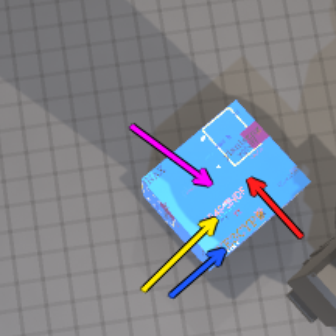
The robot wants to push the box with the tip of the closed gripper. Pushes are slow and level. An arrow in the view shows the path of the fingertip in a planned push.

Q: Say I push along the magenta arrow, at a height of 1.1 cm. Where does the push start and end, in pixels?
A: From (132, 127) to (209, 183)

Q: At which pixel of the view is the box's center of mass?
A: (222, 189)

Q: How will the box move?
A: It slides along with almost no turn.
